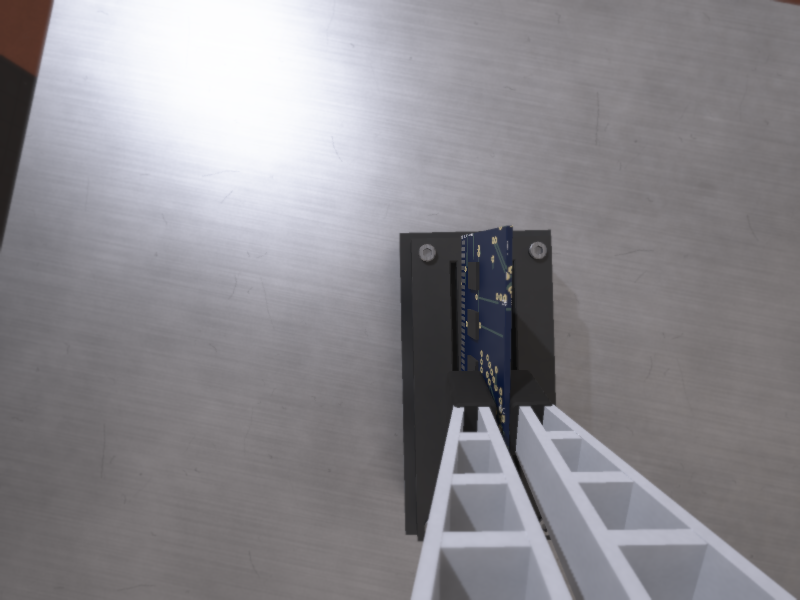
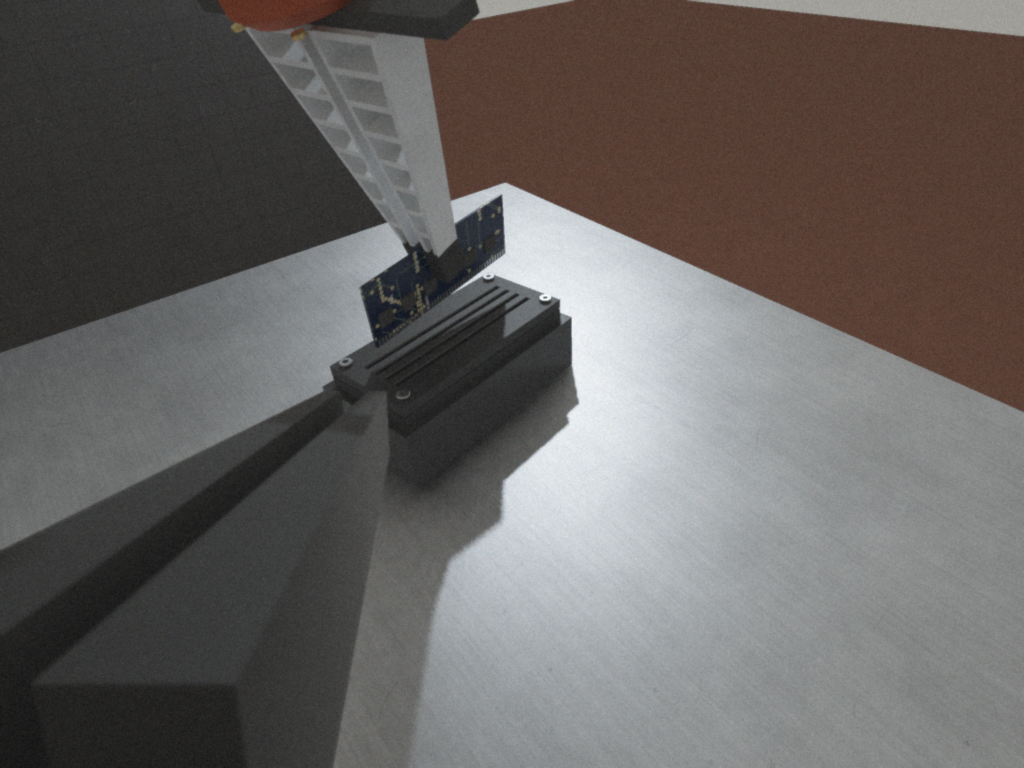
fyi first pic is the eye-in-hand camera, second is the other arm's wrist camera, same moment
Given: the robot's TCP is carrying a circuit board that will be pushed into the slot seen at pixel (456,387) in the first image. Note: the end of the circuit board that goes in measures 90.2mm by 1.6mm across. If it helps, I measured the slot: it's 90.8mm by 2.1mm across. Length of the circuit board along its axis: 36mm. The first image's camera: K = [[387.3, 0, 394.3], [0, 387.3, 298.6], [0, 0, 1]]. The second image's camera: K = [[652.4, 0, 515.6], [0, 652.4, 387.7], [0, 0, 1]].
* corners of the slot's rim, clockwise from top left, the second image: [367, 365], [494, 287], [497, 288], [370, 366]
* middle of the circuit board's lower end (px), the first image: [463, 373]
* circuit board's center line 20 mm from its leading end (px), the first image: [484, 394]
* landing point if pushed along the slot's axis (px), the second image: [448, 318]
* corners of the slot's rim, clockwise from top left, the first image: [451, 266], [456, 266], [462, 509], [456, 509]
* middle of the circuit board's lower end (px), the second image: [445, 297]

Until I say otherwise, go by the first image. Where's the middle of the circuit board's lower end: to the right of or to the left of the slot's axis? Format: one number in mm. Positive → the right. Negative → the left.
+0.4
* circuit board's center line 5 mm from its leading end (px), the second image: [443, 289]

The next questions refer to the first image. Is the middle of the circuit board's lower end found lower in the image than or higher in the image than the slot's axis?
higher
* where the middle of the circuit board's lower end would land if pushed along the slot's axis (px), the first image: [457, 368]
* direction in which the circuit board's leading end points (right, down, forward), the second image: [0.03, 0.67, 0.75]

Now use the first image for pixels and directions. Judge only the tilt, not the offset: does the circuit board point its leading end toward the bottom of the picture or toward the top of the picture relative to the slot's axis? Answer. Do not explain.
up
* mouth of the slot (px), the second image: [437, 324]

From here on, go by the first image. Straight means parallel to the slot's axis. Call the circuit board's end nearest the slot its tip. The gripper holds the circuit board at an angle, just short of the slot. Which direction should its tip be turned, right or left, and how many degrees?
Right, 8 degrees

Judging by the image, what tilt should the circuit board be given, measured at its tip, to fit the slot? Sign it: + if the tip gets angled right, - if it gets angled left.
8°

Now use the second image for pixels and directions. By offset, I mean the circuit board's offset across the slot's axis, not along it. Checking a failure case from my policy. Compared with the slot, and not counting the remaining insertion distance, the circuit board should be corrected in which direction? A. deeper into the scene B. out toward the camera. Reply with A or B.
B

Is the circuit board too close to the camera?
No.
